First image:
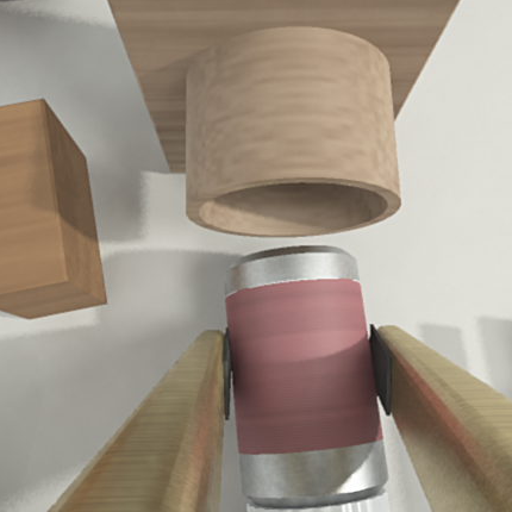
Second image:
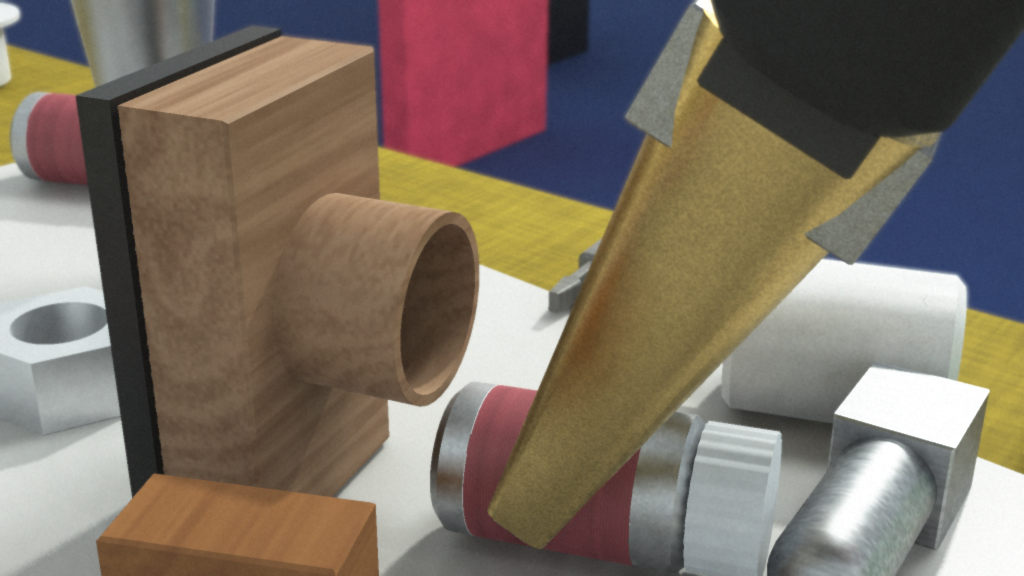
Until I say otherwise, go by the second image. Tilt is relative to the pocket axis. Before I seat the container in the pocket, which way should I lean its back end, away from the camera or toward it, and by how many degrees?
Toward the camera, by 3 degrees.

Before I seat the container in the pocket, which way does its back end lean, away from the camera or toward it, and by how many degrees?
Away from the camera, by 3 degrees.

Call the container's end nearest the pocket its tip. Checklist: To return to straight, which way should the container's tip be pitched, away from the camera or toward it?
The tip should be pitched 3° away from the camera.

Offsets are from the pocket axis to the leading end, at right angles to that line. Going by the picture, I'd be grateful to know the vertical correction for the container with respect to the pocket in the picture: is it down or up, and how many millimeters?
Up, 24.2 mm

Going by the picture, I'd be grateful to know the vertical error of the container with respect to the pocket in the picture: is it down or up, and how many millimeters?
Down, 24.2 mm

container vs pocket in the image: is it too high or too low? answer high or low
low

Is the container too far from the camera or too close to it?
Too far from the camera, by 16.2 mm.

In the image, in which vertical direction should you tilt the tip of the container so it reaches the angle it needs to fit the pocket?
Up

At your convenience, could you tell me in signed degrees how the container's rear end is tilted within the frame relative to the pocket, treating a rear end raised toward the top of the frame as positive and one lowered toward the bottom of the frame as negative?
+3°
